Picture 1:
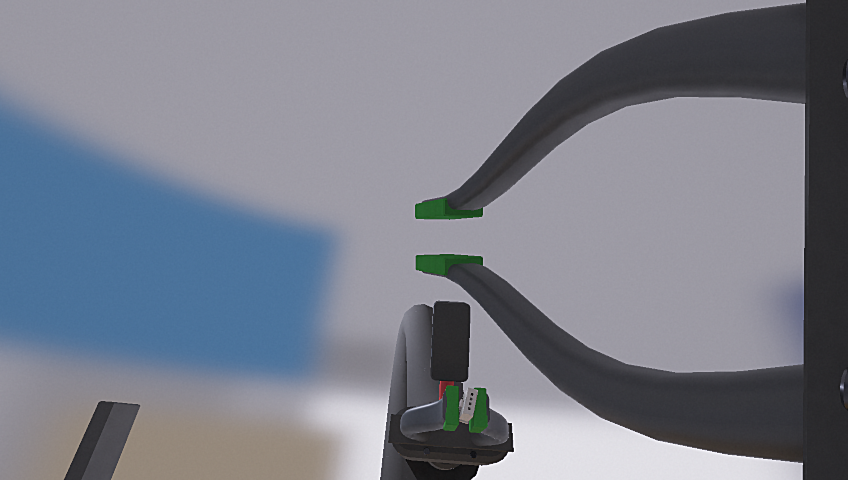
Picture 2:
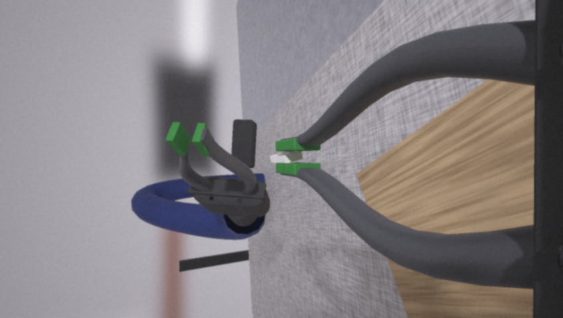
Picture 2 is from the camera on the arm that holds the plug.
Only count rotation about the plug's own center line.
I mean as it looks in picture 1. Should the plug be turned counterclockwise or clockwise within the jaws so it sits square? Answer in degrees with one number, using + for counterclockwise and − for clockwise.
13
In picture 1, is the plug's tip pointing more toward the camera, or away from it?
toward
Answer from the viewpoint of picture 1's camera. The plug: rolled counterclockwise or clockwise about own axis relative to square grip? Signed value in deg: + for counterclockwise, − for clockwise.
-13
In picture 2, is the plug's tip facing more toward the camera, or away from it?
away
